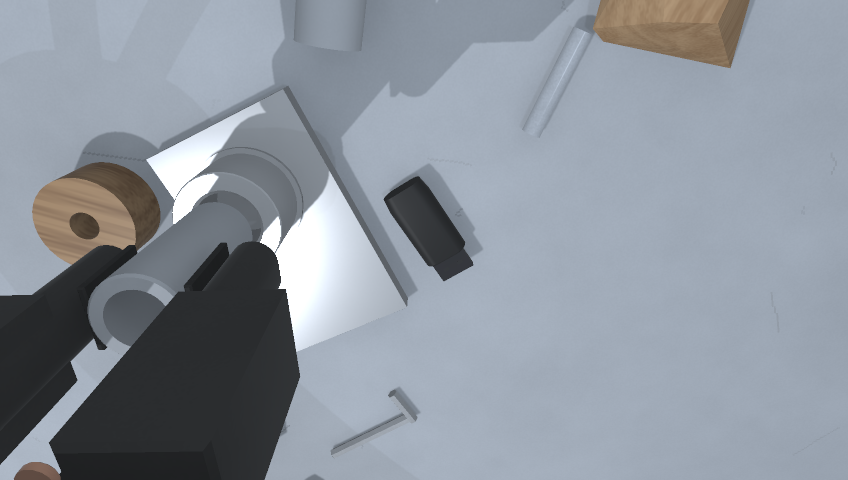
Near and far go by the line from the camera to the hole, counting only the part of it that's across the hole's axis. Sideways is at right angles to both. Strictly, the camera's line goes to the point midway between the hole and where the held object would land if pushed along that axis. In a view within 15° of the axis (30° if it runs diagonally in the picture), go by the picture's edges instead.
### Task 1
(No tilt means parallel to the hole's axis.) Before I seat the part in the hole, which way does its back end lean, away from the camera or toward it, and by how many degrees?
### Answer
Toward the camera, by 5.6 degrees.
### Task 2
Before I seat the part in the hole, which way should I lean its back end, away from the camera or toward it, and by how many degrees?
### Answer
Away from the camera, by 5.6 degrees.
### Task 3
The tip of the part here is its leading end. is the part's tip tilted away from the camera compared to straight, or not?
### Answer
yes
